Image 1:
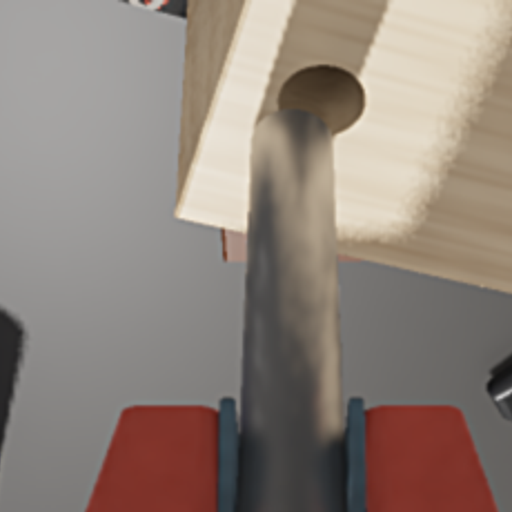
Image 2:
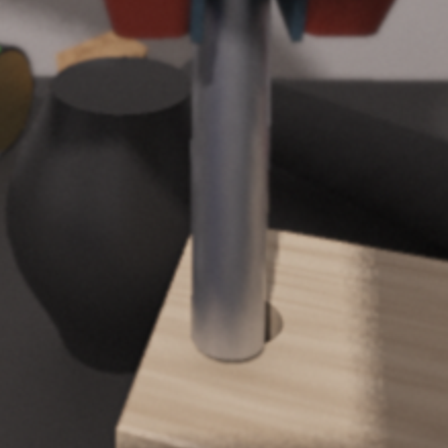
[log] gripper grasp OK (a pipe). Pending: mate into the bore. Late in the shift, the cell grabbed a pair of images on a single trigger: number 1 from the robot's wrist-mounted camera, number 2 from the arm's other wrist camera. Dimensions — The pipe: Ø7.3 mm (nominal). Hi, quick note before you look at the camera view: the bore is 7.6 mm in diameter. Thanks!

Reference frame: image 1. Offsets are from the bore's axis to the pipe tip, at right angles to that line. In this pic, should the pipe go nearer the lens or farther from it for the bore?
Nearer
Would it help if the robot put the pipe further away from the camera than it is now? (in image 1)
No
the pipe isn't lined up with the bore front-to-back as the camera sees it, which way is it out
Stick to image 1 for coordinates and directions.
back, away from the camera
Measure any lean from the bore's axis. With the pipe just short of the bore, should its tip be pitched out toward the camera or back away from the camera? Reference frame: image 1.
Out toward the camera
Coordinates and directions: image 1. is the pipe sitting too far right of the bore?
no
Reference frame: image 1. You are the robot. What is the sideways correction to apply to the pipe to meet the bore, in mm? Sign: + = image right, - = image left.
+3 mm
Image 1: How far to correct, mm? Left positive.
-3 mm
